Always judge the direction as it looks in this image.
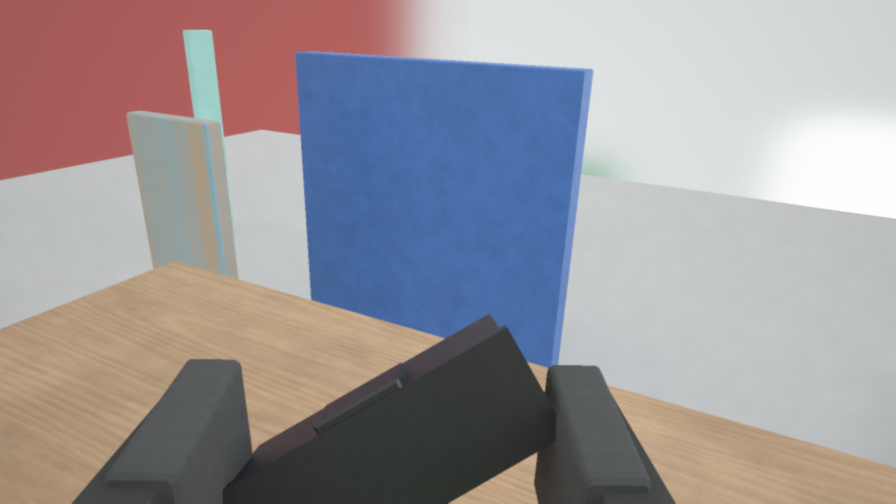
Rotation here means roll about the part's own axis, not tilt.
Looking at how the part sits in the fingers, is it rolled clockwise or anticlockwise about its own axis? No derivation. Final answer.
Anticlockwise

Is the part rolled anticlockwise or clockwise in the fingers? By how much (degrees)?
31 degrees anticlockwise
